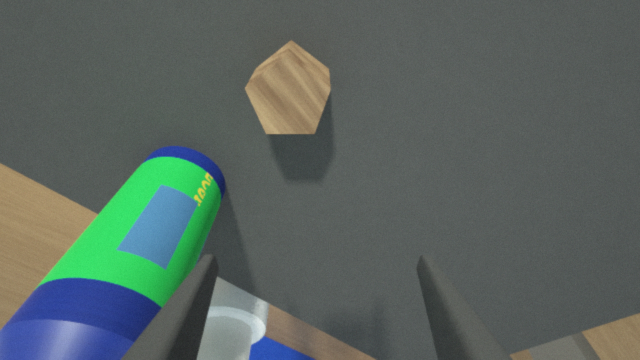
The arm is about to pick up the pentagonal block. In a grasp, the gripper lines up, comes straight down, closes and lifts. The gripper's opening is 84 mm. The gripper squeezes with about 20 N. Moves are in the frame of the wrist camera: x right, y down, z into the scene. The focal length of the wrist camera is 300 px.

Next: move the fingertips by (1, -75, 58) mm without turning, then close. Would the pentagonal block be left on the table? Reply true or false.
false

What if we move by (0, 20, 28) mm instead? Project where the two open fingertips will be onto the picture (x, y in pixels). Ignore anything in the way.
(236, 286) and (400, 286)

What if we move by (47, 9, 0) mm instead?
(329, 283) and (530, 283)

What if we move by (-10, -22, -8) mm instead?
(183, 211) and (399, 212)

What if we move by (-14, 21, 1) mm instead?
(185, 310) and (385, 310)

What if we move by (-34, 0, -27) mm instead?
(86, 283) and (342, 283)

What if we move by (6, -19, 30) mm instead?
(247, 209) and (410, 210)

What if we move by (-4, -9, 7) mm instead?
(213, 236) and (403, 237)

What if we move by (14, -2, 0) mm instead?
(251, 256) and (452, 257)
